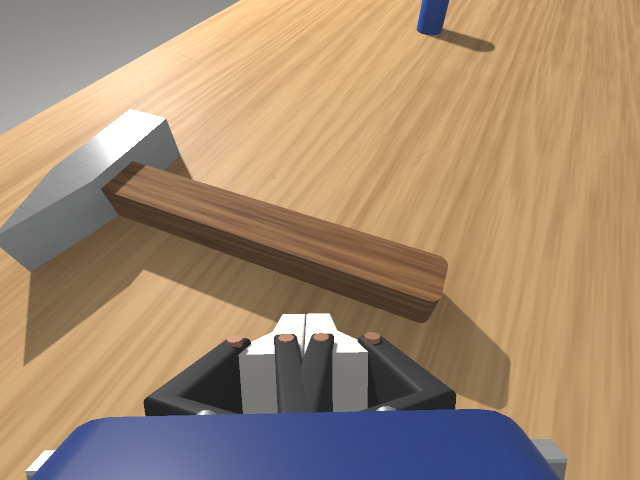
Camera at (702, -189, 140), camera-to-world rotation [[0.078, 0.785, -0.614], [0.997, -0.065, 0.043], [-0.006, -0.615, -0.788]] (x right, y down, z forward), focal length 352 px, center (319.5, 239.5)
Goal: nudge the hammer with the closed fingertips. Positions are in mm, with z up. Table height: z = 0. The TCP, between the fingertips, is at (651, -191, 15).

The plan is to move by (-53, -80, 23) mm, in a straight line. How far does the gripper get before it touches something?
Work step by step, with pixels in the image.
Path of the gripper's tip: (306, 339) to (97, 204)
Height above the table: 15 mm to 38 mm
Nothing is in the way.
Answer: All the way

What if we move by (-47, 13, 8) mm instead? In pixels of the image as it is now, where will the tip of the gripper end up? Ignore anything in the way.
(330, 224)
